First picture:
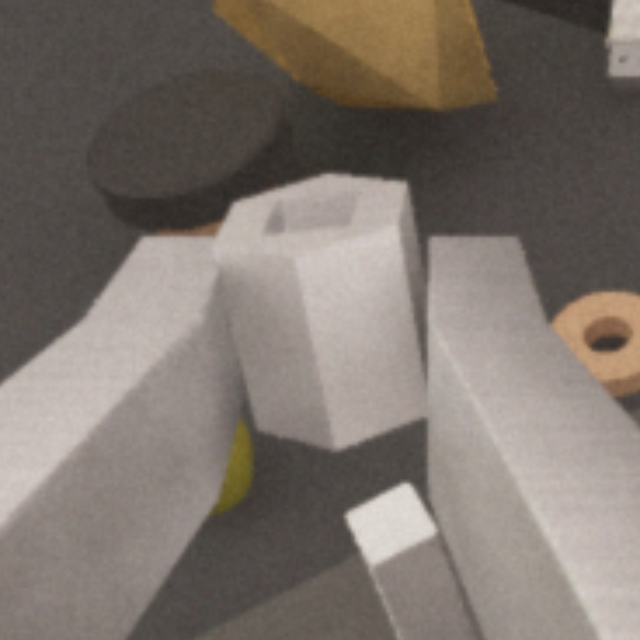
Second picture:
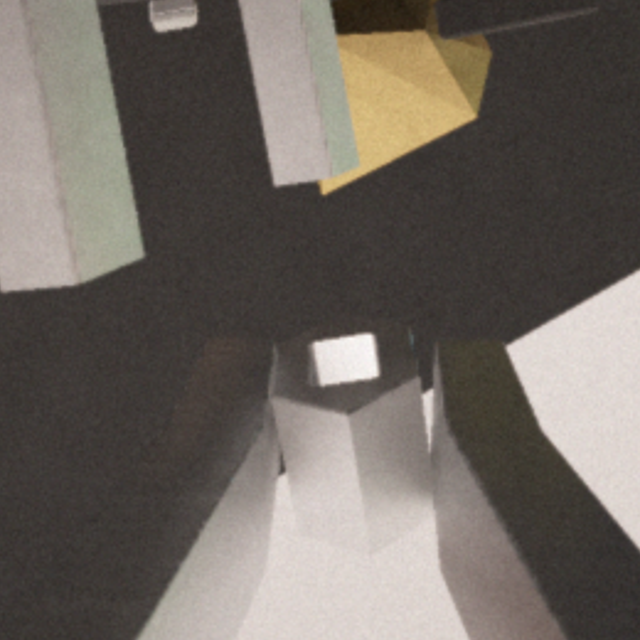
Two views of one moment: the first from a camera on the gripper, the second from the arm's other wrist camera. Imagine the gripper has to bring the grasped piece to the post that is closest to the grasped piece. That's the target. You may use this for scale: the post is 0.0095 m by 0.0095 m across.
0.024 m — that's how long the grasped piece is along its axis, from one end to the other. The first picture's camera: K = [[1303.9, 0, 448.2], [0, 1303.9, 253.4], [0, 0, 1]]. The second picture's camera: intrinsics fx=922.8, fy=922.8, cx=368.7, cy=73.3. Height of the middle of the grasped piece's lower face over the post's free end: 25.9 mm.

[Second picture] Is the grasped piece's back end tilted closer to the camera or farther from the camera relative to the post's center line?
Farther
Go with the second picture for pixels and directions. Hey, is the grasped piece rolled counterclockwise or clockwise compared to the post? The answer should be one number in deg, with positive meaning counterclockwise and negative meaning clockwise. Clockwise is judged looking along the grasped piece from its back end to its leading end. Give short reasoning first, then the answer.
Across its leading end, its midline runs from (272, 370) to (414, 348)
Matched to the post, that would run from (280, 350) to (411, 368)
So it's rolled about 26° clockwise
Final answer: -26
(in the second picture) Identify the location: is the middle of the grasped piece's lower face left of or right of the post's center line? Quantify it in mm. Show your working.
Leading end at (343, 359), post at (318, 175)
Gap along the axis ≈ 25.9 mm
Pushed straight on, it lands at (309, 177)
Its miss has a component of 9.2 px left
Scale that way ≈ 7.15 px/mm
Offset = 9.2 / 7.15 = 1.3 mm
Final answer: Left, 1.3 mm
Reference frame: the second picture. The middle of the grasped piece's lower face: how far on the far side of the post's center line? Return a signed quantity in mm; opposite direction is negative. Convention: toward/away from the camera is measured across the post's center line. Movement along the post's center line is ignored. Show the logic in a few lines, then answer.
The second picture: leading end at (343, 359), post at (318, 175)
The first picture: leading end at (350, 397), post at (390, 523)
Let g be the gap along the axis, d the offset away from the second picture's camera, and s the offset to the right in the second picture
s ≈ -1.3 mm
In the second picture it looks 25.8 mm out along the axis: 0.99 g - 0.1 d = 25.8
In the first picture it looks 15.2 mm out along the axis: 0.61 g + 0.72 d + 0.31 s = 15.2
Solving: g = 26.0 mm, d = -0.4 mm
Final answer: -0.4
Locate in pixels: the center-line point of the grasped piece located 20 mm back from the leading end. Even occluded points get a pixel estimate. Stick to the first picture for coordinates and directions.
(318, 243)
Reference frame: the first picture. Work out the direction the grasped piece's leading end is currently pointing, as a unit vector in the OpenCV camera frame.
[0.15, 0.90, 0.41]
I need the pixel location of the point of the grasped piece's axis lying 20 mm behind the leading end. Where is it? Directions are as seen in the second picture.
(362, 473)
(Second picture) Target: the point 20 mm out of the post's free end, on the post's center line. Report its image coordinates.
(344, 315)
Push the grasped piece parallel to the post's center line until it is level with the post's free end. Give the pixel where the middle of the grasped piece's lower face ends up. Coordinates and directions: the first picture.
(399, 524)
